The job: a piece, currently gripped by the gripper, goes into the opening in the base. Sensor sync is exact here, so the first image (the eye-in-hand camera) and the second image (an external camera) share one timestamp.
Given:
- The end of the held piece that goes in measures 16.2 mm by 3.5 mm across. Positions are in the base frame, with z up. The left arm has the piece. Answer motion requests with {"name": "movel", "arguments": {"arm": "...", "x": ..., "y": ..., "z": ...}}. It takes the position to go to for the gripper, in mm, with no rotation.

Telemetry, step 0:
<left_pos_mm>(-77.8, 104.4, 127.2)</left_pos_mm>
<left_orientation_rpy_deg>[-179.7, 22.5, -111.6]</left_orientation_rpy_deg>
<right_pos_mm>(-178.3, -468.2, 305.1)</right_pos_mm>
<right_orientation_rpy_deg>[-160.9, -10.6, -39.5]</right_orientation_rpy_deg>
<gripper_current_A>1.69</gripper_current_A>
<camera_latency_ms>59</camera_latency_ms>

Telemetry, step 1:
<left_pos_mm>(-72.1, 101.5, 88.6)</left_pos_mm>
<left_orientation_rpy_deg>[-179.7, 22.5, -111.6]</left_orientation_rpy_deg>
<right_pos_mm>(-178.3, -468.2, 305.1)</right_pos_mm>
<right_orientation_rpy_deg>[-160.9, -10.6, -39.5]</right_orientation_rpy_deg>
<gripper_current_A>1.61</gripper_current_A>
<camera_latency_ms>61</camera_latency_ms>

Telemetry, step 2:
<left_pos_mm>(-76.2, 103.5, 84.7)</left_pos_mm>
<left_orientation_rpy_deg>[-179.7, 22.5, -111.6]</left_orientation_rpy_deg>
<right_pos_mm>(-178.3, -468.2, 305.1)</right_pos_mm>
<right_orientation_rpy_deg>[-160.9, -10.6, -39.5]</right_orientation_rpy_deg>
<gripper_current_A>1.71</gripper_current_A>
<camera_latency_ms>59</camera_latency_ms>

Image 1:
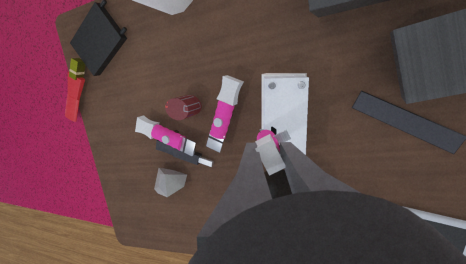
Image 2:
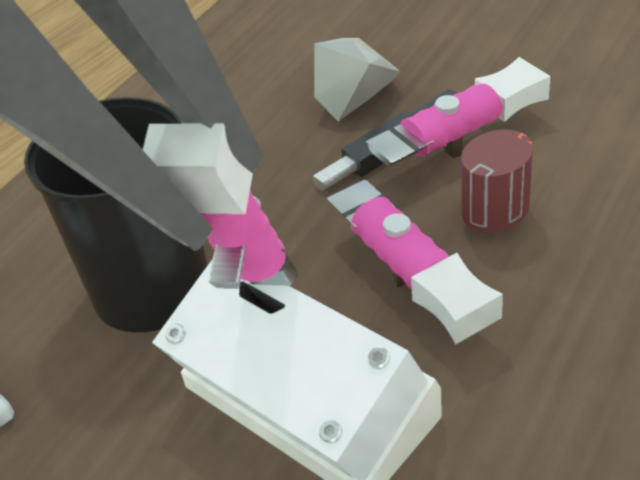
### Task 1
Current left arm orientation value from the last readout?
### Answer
[-179.7, 22.5, -111.6]
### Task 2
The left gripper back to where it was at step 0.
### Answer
{"name": "movel", "arguments": {"arm": "left", "x": -77.8, "y": 104.4, "z": 127.2}}
